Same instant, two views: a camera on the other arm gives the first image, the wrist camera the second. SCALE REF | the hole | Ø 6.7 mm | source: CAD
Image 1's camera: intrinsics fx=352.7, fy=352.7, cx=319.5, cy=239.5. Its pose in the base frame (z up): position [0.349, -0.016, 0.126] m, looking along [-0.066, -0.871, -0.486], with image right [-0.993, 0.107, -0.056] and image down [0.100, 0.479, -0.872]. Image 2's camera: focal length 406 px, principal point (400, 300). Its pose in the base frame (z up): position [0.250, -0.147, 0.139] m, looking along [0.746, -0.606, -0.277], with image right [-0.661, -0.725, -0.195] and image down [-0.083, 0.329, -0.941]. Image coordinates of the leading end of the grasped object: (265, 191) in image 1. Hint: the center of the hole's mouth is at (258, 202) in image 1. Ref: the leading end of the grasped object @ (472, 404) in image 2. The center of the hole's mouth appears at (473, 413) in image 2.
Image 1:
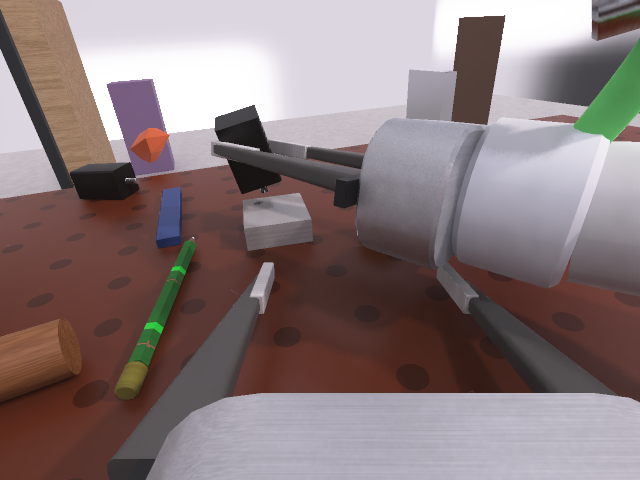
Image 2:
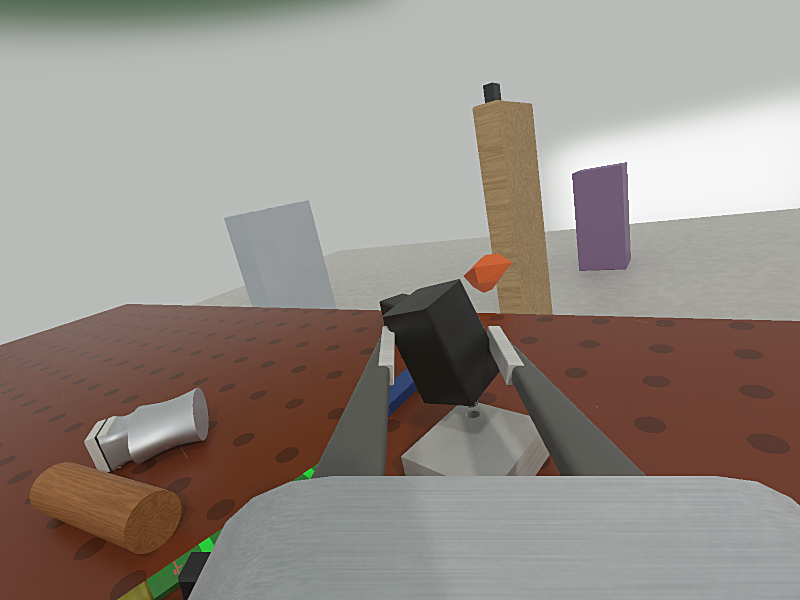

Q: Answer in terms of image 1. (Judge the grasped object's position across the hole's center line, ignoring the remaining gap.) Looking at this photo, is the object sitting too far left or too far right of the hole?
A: It's sitting too far right.
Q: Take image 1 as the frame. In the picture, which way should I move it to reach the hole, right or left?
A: left
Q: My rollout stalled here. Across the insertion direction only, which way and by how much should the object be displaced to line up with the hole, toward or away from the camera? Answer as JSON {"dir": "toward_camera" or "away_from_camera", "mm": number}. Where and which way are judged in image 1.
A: {"dir": "away_from_camera", "mm": 7.6}
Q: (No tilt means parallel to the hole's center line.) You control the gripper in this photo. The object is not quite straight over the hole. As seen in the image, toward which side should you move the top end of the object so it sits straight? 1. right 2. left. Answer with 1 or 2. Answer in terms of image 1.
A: 1
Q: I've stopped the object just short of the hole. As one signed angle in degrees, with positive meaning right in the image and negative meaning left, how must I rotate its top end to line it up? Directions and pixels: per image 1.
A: 12°
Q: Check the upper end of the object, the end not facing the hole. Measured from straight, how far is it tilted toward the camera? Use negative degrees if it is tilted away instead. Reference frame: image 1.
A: 8°
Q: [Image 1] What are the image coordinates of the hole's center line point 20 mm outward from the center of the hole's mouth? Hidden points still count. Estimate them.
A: (254, 178)
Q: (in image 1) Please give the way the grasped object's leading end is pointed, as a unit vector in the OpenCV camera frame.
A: [0.23, 0.75, 0.62]
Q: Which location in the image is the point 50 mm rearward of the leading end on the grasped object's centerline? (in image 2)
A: (429, 315)
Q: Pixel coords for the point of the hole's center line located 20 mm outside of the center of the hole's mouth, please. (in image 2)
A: (467, 379)
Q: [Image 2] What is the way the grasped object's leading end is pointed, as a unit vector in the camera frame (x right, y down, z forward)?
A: [0.44, 0.87, 0.22]
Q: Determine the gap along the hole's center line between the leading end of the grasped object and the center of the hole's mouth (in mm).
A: 11.7 mm
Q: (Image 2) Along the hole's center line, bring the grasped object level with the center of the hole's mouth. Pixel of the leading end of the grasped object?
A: (476, 424)
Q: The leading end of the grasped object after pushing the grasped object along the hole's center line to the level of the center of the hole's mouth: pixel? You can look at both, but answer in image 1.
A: (266, 205)
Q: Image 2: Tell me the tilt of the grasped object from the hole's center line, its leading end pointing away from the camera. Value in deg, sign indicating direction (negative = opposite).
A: -1
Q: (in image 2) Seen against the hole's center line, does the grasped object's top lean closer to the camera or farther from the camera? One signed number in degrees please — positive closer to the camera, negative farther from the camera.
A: -1
